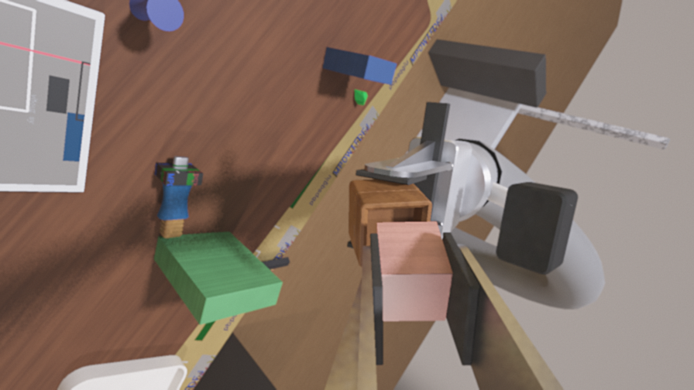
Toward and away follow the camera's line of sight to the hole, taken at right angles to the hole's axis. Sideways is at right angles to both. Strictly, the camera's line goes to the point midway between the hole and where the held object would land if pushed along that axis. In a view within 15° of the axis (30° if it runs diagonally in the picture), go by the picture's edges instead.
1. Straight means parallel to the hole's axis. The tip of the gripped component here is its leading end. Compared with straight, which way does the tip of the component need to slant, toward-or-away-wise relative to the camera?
Away from the camera
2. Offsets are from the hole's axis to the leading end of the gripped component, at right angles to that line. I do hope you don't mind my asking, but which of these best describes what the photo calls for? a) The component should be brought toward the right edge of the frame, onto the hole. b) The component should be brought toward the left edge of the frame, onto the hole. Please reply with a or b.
b
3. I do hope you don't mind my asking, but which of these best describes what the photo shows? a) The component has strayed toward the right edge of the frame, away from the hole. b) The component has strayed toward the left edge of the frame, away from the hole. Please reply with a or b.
a
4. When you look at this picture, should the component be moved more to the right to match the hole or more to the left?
left
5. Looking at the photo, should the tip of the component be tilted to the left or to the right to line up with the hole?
To the left.
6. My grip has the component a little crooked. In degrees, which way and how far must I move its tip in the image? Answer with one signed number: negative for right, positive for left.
14.0°
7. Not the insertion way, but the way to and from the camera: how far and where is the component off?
1 mm too close to the camera
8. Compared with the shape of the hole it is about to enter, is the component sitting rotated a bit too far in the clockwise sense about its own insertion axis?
No
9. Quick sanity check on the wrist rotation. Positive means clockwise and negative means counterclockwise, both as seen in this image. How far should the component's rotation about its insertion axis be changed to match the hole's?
3.9°
